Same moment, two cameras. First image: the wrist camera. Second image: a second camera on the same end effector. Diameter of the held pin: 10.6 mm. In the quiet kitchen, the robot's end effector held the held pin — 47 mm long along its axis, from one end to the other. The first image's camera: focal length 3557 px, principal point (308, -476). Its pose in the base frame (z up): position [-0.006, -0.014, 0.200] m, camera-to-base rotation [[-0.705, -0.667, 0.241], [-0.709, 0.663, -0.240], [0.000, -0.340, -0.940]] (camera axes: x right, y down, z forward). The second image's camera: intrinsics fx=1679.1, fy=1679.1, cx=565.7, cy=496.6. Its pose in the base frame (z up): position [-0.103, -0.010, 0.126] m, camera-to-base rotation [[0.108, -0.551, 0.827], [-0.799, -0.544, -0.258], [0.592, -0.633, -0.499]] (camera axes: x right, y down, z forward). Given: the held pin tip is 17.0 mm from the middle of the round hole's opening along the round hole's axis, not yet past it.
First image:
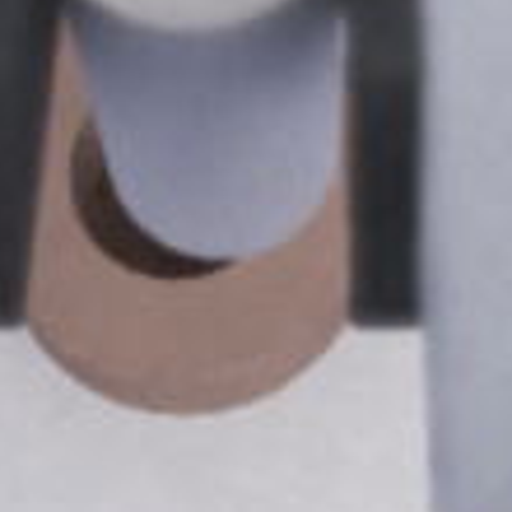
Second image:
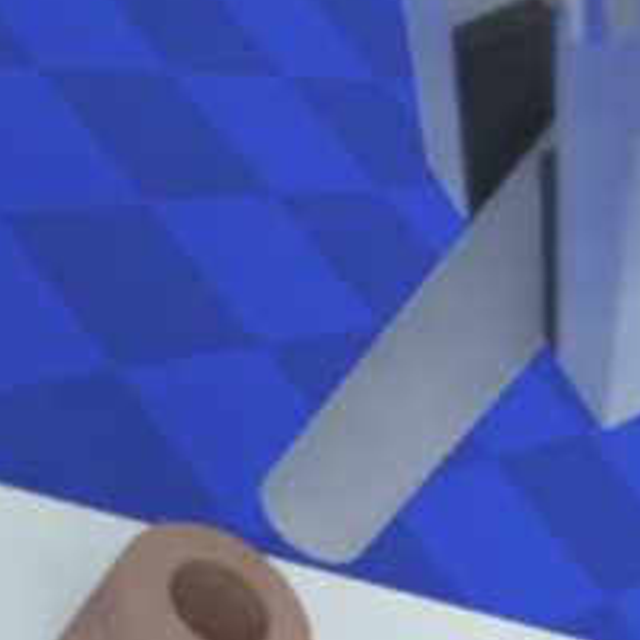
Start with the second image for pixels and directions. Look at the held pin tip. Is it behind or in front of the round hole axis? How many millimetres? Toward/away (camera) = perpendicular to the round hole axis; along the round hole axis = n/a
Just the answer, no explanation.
In front, 3 mm
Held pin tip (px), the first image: (222, 142)
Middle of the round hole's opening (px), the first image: (176, 171)
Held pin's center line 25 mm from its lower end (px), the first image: (208, 19)
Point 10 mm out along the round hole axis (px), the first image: (168, 136)
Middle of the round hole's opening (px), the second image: (220, 605)
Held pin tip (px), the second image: (313, 515)
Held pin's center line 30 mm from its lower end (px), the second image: (511, 280)
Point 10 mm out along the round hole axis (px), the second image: (273, 539)
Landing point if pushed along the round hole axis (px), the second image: (219, 629)
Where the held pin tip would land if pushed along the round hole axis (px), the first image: (230, 201)
